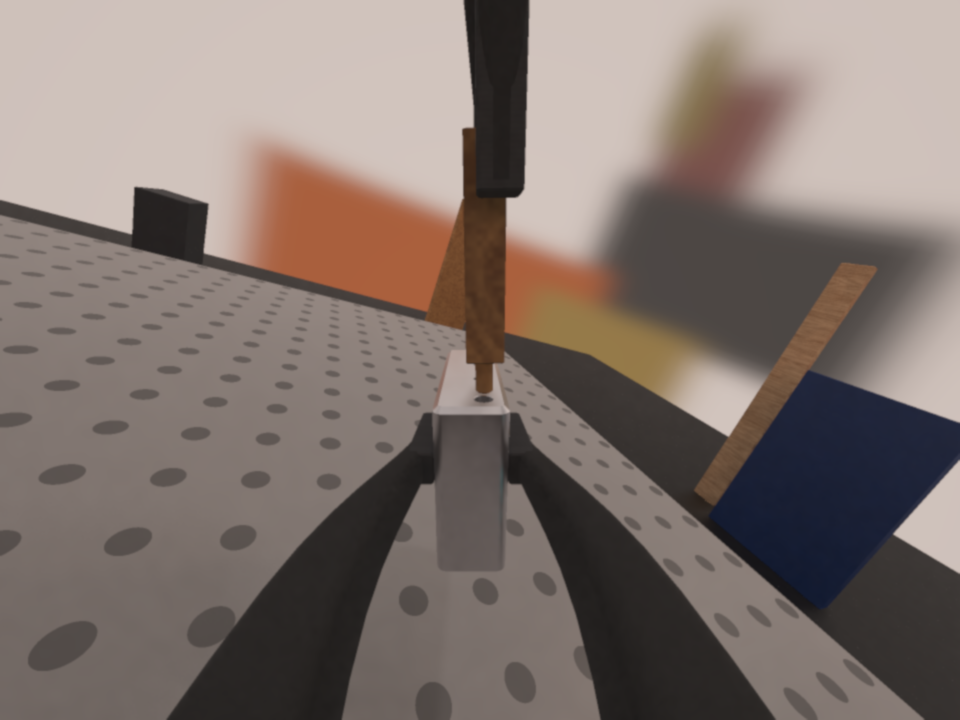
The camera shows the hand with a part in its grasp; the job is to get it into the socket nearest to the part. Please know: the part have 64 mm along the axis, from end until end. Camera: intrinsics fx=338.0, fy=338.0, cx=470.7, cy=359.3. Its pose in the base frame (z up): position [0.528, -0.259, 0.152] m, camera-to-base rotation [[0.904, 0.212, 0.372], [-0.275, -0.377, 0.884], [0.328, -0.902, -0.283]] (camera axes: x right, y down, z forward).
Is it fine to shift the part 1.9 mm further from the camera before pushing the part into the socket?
Yes. It's already straight, so go ahead.
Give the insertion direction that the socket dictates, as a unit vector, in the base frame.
[0.30, -0.13, -0.94]
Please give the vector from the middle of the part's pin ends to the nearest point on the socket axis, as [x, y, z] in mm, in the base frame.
[0.5, 1.8, -0.1]
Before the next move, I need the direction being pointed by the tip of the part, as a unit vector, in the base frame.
[0.31, -0.13, -0.94]
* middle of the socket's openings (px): [482, 387]
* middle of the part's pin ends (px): [483, 380]
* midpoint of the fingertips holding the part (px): [493, 209]
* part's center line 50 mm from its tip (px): [482, 208]
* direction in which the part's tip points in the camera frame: [0.01, 0.96, 0.26]
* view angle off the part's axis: 71.2°
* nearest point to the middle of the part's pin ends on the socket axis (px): [482, 378]
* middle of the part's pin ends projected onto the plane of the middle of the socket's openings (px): [483, 389]
